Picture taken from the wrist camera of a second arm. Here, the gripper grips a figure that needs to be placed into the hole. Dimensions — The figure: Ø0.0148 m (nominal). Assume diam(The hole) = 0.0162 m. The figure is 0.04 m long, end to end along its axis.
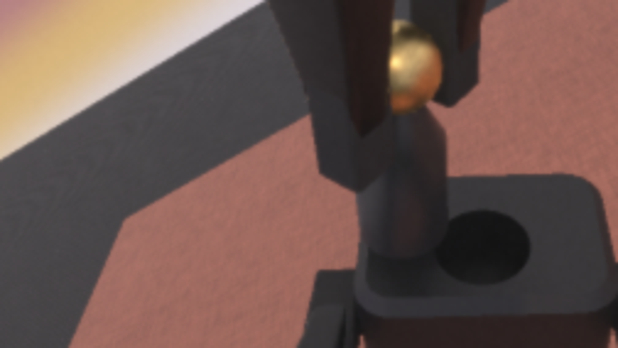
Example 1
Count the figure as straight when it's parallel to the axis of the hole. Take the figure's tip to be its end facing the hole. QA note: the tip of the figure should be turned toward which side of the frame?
Right
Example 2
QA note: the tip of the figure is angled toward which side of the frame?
Left
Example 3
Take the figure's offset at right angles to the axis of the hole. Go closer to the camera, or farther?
Closer.
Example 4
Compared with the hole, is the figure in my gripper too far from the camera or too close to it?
It's too far from the camera.
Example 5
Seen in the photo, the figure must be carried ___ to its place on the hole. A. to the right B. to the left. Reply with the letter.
A
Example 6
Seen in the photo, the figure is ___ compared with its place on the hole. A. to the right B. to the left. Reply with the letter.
B
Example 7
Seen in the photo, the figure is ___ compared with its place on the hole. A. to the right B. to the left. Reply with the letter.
B
